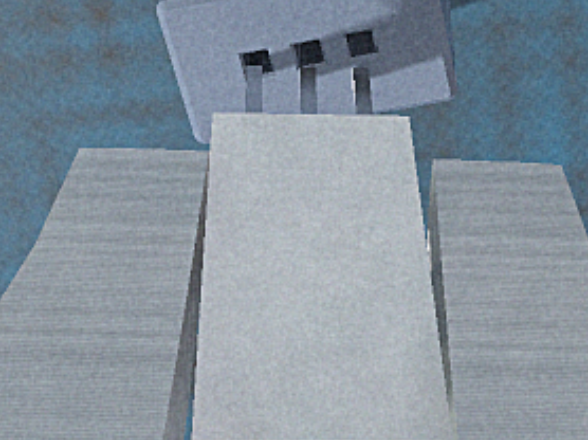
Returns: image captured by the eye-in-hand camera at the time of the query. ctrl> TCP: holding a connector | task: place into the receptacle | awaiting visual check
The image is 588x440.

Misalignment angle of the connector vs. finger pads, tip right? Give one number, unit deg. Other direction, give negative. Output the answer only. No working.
-2
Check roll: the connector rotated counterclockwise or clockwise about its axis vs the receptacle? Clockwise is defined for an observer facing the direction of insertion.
Clockwise
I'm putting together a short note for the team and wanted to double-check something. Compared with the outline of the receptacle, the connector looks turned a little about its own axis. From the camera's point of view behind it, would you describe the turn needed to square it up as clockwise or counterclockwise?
Counterclockwise
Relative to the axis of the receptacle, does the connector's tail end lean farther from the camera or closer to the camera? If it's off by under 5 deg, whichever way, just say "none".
none
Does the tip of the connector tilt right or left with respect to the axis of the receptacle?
Left
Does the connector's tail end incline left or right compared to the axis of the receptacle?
Right
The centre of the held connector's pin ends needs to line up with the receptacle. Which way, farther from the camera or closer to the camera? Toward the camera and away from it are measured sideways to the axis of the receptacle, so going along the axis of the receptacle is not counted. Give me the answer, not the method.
Closer
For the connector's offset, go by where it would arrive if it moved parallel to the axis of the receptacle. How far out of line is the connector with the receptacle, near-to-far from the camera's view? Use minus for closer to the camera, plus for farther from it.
+0.9 mm
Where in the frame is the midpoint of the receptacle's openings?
[309, 54]
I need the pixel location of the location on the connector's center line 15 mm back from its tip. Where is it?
[313, 247]
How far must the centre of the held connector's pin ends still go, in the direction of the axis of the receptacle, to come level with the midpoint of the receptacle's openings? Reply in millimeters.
0.3 mm
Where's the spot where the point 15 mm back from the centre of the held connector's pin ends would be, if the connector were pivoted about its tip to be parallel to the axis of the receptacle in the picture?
[297, 253]
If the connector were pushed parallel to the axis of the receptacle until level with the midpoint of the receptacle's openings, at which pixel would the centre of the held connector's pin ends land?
[307, 70]
